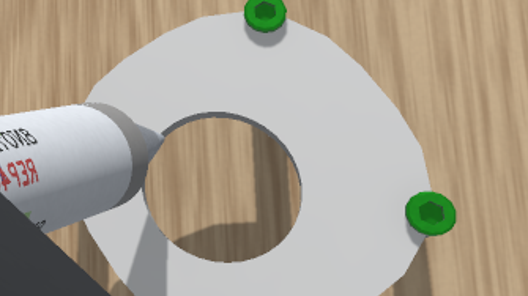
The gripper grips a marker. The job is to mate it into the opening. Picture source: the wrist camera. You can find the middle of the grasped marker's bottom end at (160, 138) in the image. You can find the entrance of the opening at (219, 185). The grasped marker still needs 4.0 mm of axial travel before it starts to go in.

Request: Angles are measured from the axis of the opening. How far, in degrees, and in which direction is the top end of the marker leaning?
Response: 16° to the left
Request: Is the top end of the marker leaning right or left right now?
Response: Left
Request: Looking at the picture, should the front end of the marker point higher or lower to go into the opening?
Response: lower
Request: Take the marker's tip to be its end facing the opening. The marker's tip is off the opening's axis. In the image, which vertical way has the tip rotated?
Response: Up
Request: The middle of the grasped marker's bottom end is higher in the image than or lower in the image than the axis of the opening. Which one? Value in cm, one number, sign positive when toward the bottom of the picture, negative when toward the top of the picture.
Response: -0.65
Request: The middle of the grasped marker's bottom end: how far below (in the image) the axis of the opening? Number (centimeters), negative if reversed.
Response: -0.65
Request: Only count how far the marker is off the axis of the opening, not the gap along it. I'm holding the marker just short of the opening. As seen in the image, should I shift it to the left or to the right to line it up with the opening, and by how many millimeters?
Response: To the right, 7.0 mm
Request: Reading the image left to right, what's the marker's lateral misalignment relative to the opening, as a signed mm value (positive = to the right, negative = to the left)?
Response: -7.0 mm
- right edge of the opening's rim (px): (301, 182)
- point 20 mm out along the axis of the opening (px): (214, 169)
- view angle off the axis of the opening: 6°
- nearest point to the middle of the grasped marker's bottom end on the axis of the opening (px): (218, 182)
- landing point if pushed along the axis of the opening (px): (162, 142)
